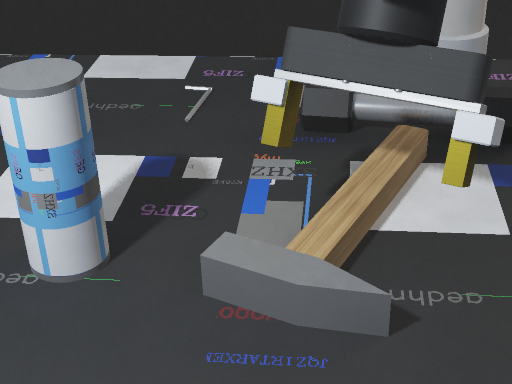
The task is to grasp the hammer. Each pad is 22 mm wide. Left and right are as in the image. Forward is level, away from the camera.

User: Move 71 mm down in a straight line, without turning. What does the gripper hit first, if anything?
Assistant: The table
